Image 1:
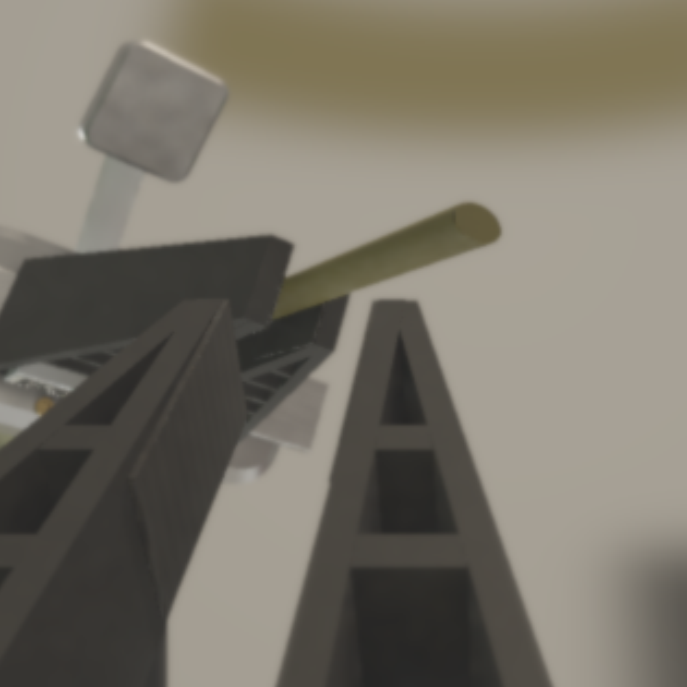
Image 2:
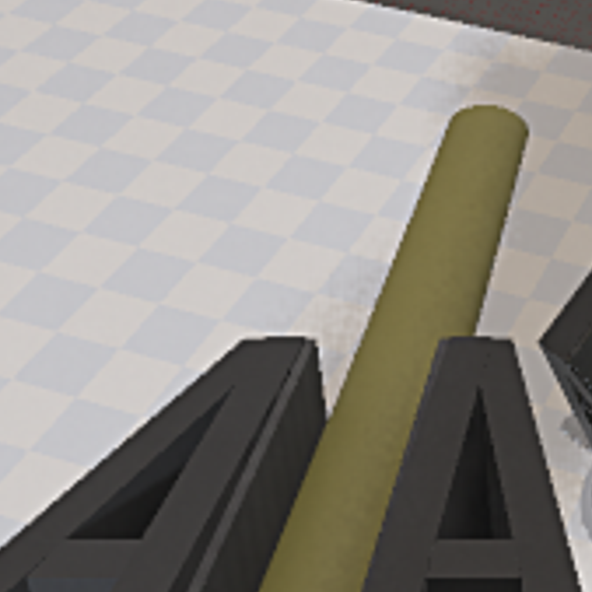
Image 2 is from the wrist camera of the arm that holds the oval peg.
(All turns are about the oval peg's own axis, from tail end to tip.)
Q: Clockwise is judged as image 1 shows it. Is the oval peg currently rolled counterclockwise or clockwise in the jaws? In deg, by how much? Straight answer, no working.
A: 5° counterclockwise

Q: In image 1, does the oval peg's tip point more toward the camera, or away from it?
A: Toward

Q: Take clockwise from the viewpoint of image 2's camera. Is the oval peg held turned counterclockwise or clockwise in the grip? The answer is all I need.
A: Clockwise
